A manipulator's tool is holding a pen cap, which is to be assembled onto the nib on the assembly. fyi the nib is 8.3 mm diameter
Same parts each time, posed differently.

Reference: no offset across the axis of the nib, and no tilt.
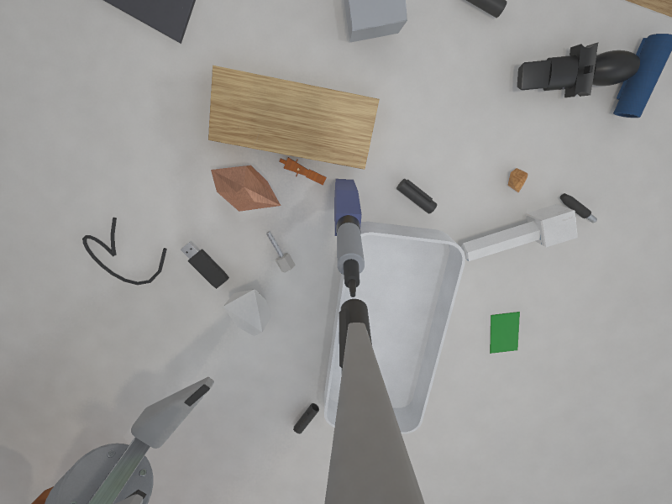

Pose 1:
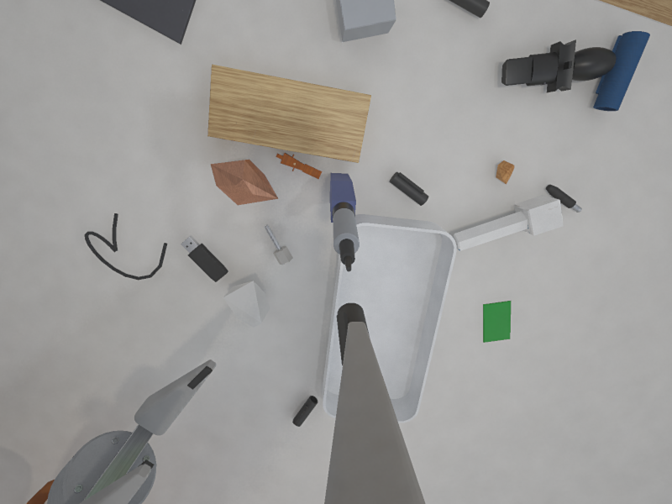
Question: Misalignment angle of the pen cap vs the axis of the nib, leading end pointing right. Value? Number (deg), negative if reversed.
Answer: -3

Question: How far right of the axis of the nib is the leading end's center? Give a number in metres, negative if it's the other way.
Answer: -0.0011

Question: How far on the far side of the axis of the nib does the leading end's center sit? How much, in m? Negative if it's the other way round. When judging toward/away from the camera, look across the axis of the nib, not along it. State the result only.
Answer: 0.0075

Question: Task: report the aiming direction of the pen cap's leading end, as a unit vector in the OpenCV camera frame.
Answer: [-0.06, -0.42, 0.90]

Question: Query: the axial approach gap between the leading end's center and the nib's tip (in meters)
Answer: 0.0244

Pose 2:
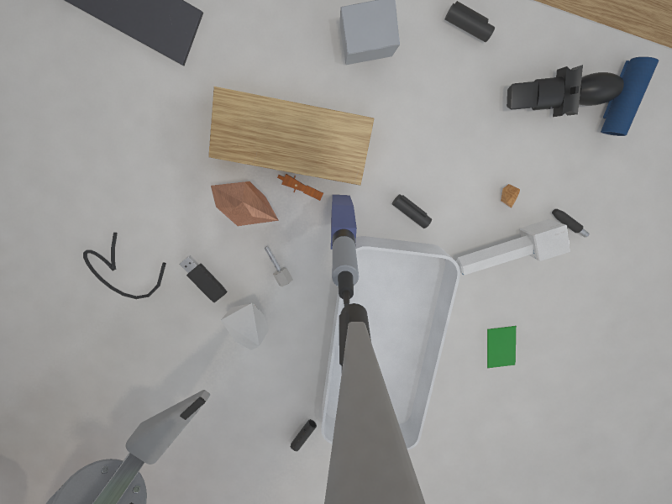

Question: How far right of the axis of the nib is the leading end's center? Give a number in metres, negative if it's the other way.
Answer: 0.0030

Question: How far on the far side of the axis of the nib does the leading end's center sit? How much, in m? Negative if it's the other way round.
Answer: -0.0029

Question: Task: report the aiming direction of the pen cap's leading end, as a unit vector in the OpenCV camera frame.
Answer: [0.00, -0.41, 0.91]

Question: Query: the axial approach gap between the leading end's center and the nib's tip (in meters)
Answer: 0.0107

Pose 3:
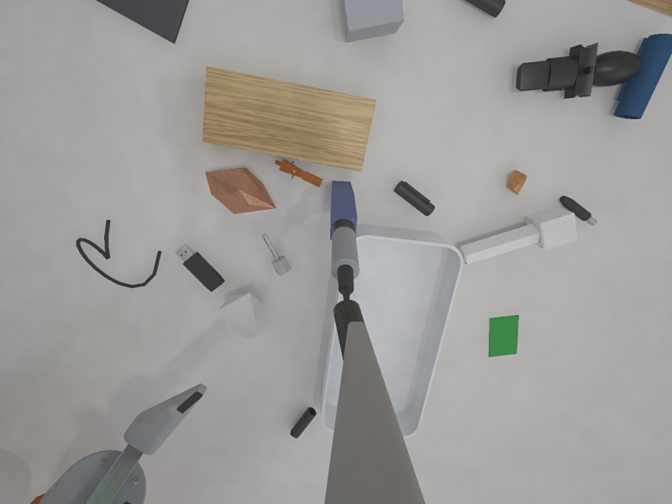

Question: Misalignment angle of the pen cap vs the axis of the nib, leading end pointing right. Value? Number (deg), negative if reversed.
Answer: -8

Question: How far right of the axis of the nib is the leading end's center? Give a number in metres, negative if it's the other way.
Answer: -0.0002

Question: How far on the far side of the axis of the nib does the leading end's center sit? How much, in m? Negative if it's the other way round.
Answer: 0.0001

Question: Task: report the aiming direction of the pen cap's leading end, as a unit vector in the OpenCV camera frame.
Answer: [-0.14, -0.49, 0.86]

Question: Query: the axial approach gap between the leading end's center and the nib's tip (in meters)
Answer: 0.0052

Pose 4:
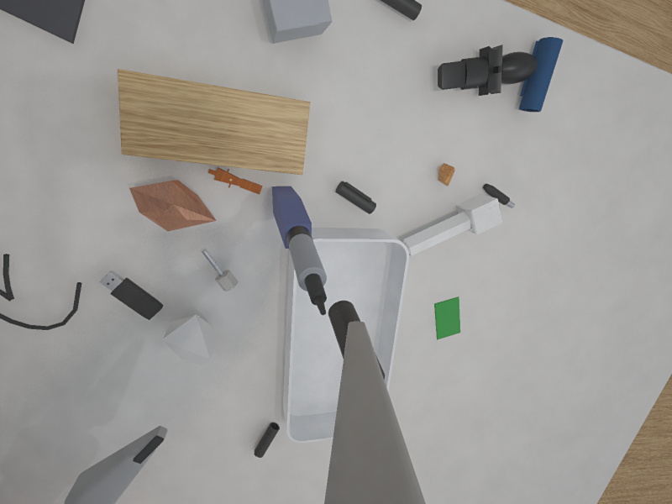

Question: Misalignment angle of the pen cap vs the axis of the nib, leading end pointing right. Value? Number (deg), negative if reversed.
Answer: 0

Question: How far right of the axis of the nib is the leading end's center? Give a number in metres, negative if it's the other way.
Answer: 0.0075

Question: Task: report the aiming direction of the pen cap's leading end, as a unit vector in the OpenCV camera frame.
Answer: [-0.23, -0.48, 0.85]

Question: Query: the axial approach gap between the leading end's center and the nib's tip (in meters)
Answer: 0.0009

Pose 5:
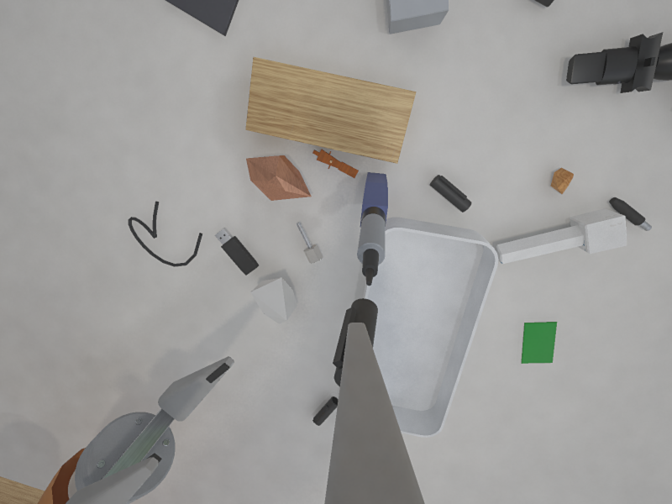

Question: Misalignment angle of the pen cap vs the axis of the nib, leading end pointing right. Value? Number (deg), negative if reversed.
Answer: 4

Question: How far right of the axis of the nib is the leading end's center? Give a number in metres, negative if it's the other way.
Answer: -0.0011

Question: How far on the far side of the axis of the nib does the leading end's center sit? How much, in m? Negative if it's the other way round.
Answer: 0.0049

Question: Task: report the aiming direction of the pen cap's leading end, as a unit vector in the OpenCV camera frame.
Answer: [0.19, -0.50, 0.84]

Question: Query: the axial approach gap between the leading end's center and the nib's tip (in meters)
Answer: 0.0121

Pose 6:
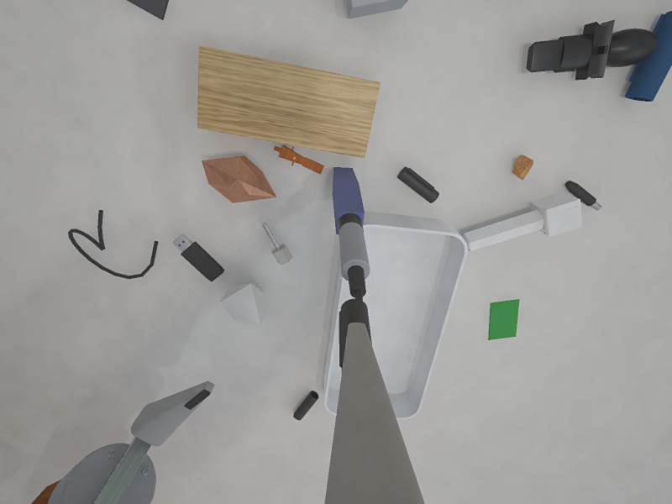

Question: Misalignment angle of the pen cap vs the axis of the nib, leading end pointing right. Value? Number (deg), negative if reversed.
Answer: 1

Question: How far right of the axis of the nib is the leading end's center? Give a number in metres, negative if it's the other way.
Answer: -0.0026

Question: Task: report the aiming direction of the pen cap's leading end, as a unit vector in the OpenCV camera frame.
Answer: [0.00, -0.49, 0.87]

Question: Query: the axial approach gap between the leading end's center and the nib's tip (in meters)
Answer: 0.0009

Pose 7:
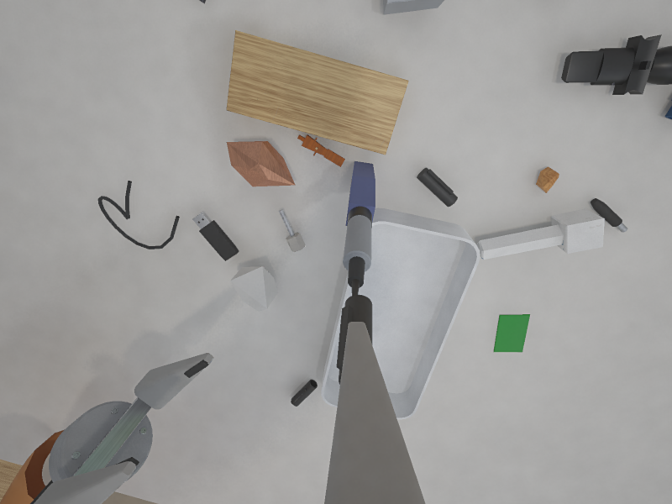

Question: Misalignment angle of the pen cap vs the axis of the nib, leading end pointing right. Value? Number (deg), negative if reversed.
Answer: -1

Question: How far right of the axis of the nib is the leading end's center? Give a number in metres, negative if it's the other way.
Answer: 0.0019

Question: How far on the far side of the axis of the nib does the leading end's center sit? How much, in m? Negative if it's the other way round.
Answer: -0.0012

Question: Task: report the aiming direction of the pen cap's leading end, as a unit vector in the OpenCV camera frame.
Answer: [0.08, -0.57, 0.82]

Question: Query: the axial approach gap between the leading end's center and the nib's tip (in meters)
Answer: 0.0059
